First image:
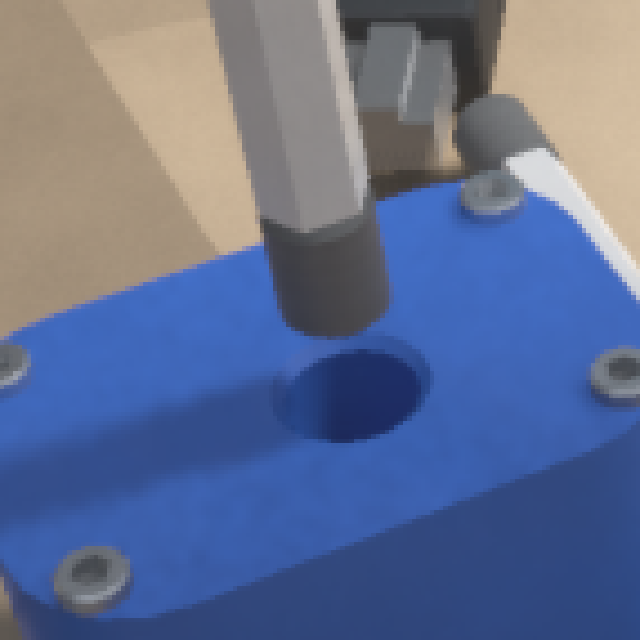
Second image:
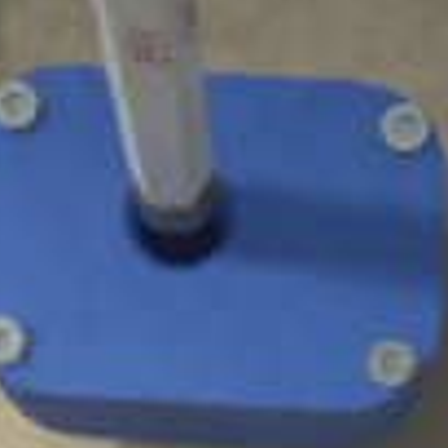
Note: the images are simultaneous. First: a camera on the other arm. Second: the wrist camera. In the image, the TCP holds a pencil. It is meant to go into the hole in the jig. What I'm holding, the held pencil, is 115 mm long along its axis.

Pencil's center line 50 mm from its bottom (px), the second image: (154, 65)
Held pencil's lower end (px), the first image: (337, 309)
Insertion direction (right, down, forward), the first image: [0.04, 0.70, 0.71]
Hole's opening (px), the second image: (180, 216)
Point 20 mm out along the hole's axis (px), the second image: (172, 171)
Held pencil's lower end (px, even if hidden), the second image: (176, 195)
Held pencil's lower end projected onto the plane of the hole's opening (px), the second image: (179, 213)
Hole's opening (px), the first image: (350, 386)
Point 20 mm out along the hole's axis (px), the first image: (311, 194)
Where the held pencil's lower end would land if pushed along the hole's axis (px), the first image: (353, 387)
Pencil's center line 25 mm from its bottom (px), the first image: (282, 49)
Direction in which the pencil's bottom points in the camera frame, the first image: [0.04, 0.70, 0.71]
